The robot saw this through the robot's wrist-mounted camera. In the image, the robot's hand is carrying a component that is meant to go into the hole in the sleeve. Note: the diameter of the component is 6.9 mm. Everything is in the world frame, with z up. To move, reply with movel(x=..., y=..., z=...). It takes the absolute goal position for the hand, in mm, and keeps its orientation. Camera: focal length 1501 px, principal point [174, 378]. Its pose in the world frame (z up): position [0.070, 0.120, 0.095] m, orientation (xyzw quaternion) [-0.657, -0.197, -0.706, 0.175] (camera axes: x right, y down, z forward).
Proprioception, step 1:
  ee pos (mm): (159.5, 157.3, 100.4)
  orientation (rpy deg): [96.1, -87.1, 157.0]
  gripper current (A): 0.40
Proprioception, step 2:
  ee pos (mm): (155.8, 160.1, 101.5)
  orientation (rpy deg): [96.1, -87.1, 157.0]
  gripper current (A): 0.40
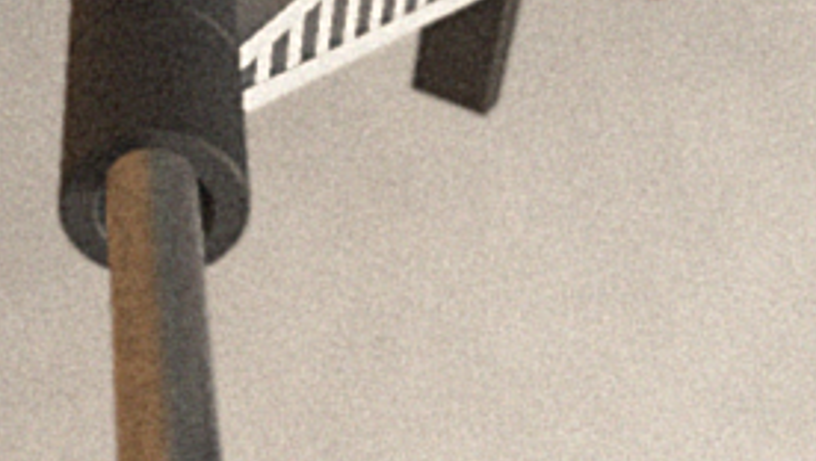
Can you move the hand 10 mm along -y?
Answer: movel(x=155.8, y=150.1, z=101.5)

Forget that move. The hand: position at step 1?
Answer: (159.5, 157.3, 100.4)

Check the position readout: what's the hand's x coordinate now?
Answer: 155.8

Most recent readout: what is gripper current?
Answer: 0.40 A

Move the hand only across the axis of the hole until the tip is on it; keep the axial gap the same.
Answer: movel(x=161.0, y=158.9, z=102.1)
